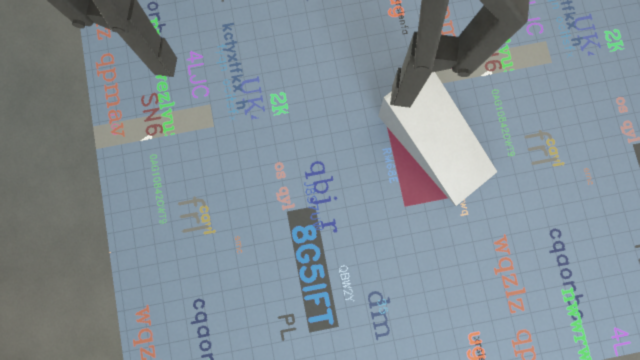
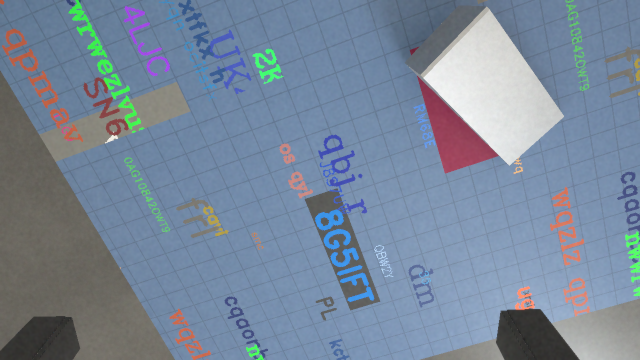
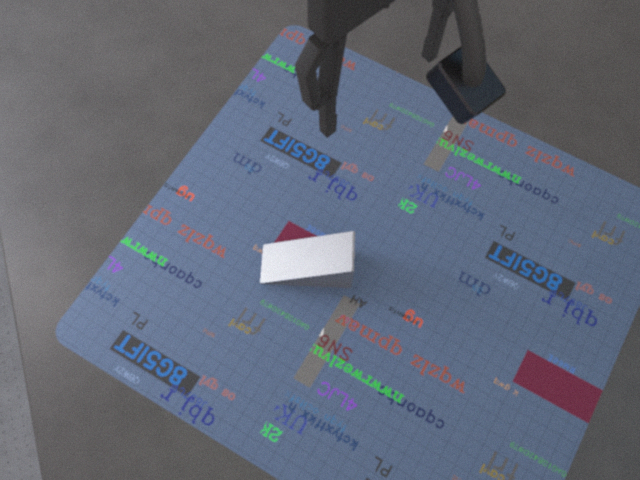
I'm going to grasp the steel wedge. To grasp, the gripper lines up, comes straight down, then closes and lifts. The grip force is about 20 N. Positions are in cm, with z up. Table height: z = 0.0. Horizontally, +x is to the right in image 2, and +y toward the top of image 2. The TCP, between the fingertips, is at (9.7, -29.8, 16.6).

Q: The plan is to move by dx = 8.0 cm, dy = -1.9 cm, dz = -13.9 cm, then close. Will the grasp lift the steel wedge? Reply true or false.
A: false

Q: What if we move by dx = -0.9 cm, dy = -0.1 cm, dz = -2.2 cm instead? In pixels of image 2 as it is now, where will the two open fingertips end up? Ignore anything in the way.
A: (84, 282) and (438, 277)

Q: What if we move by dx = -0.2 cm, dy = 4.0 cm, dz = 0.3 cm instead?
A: (22, 182) and (520, 173)

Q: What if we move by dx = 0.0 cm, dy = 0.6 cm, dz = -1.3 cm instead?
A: (97, 281) and (482, 275)
